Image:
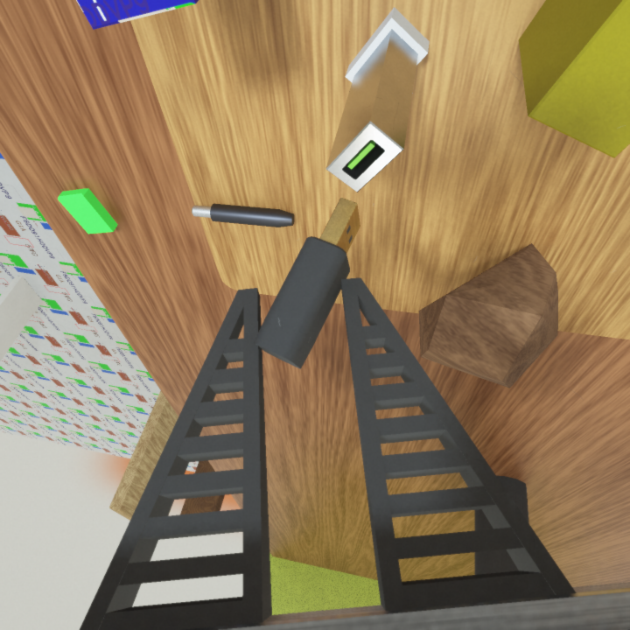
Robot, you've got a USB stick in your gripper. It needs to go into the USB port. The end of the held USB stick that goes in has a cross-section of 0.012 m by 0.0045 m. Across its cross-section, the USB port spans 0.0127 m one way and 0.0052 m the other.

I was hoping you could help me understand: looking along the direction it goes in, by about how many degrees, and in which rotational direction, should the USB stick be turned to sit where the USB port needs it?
37° clockwise
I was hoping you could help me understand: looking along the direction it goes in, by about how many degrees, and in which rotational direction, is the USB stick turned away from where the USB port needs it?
37° counterclockwise
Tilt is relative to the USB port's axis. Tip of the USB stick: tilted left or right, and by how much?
Right by 13°
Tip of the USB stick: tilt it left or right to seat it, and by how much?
Left by 13°
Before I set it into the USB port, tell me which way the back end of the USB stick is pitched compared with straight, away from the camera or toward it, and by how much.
Away from the camera by 24°
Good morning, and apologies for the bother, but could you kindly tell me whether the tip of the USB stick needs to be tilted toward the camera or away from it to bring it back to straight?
Away
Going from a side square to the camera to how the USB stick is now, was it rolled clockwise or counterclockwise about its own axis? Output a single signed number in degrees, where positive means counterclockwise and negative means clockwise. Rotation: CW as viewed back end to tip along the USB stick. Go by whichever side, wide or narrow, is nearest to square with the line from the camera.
17
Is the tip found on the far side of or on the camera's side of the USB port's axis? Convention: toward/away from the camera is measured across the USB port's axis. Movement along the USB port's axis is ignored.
far side
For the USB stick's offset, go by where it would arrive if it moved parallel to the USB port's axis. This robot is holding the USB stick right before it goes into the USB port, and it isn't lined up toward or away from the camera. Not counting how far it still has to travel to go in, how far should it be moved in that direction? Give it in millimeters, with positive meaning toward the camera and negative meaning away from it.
+2.5 mm
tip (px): (351, 211)
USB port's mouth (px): (363, 160)
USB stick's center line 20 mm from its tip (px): (315, 281)
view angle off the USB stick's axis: 67 degrees
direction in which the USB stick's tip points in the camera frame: [0.44, -0.88, 0.16]
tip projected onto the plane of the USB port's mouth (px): (361, 168)
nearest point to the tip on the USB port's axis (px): (352, 204)
